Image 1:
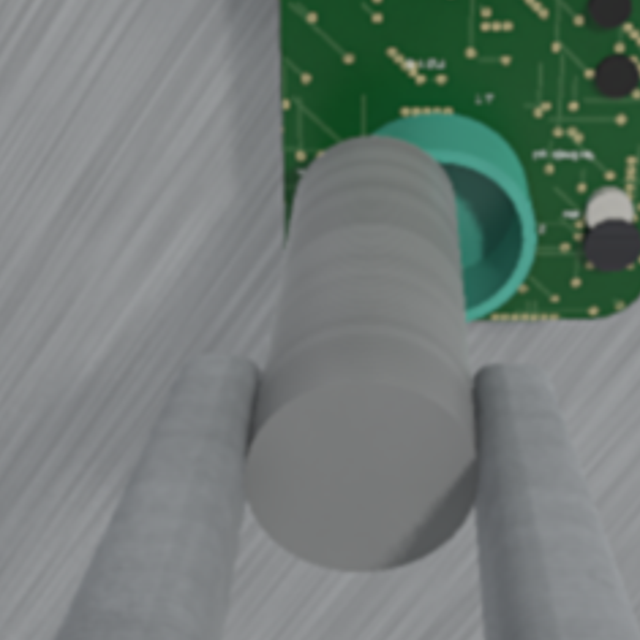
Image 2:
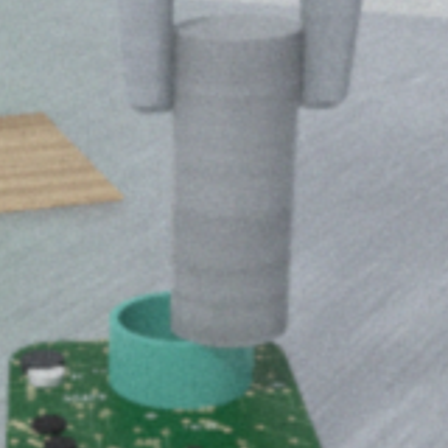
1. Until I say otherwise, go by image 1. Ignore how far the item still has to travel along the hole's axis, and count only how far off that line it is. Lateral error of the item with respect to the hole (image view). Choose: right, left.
Left

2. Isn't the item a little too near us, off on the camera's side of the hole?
Yes

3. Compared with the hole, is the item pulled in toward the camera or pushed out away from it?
Pulled in

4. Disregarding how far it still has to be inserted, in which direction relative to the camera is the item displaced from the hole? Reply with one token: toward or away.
toward
